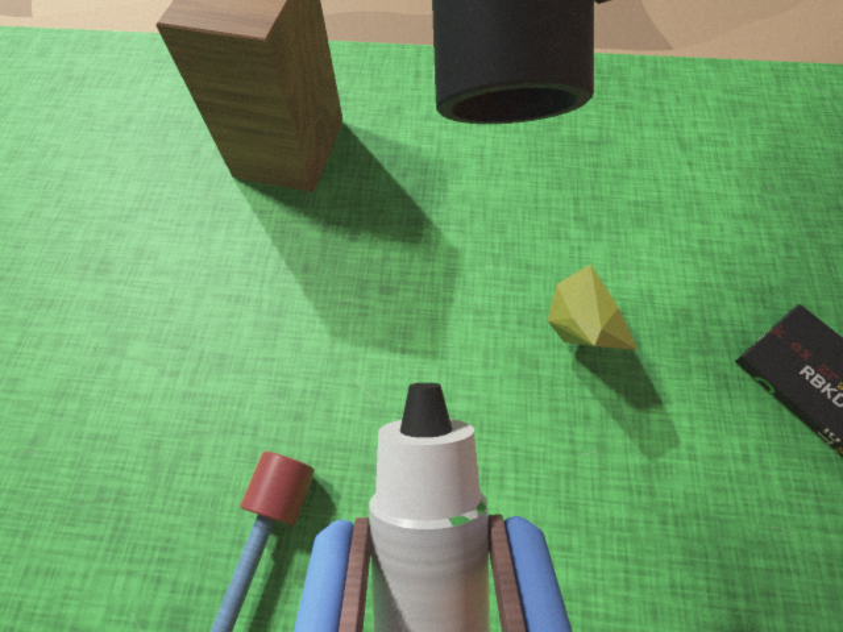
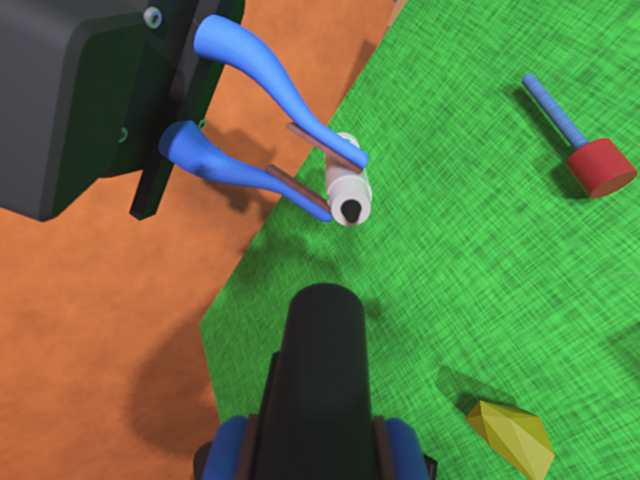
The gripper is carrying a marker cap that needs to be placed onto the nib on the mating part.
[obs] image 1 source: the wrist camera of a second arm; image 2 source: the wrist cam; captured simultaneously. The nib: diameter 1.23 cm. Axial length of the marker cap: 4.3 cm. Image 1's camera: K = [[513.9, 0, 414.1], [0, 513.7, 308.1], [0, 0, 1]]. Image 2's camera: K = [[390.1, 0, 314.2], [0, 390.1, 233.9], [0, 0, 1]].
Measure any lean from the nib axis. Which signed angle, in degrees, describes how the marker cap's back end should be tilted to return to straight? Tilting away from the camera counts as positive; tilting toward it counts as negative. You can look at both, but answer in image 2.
+3°
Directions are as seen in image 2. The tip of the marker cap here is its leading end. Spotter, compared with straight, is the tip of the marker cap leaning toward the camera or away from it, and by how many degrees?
Away from the camera, 3°
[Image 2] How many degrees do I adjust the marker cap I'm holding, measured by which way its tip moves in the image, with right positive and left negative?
-3°
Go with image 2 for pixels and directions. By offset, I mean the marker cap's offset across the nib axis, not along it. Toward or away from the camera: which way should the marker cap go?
Toward the camera
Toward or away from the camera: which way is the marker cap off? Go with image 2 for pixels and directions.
Away from the camera
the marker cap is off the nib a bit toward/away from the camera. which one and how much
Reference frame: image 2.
away, 6.8 mm
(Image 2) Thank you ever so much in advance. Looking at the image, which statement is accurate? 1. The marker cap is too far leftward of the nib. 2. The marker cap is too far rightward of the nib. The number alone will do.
1
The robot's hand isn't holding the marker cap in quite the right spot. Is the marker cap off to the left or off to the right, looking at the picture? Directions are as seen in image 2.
It's off to the left.
